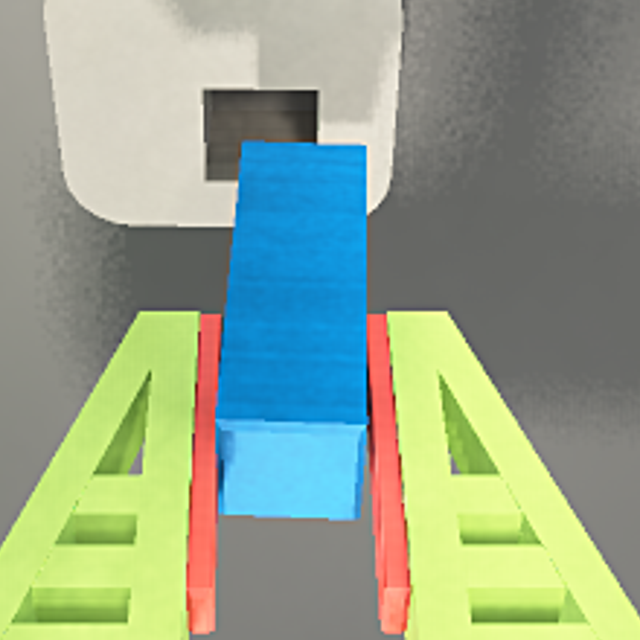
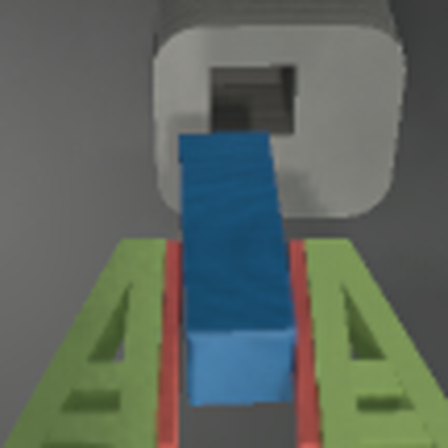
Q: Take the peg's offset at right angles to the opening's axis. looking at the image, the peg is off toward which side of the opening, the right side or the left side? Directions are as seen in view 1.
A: the right side
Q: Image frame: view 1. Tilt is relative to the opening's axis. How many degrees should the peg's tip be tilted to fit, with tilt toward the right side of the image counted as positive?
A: -2°
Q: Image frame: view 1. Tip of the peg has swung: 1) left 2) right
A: 2
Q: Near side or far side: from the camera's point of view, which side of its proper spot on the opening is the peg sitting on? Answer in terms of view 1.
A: Near side
